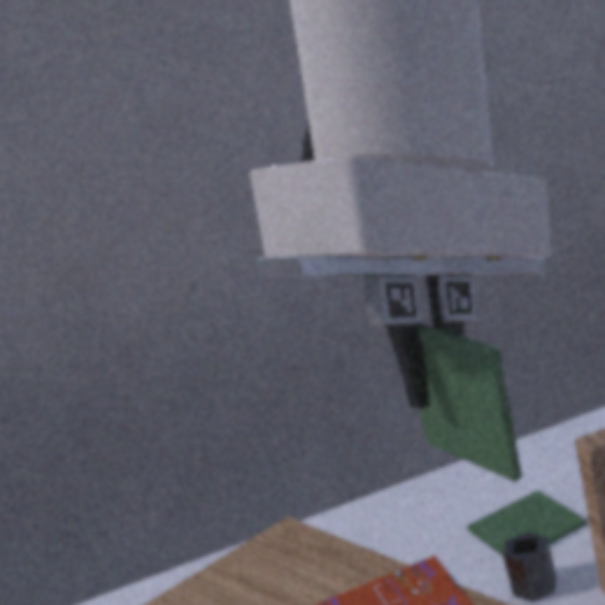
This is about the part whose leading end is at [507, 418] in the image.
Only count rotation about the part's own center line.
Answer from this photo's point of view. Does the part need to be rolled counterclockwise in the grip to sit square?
No
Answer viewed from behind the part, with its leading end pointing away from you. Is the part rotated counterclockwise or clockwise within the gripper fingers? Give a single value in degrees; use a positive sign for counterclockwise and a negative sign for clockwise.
-15
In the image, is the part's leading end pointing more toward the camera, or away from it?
Toward
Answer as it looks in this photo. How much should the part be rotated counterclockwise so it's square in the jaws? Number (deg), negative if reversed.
-15
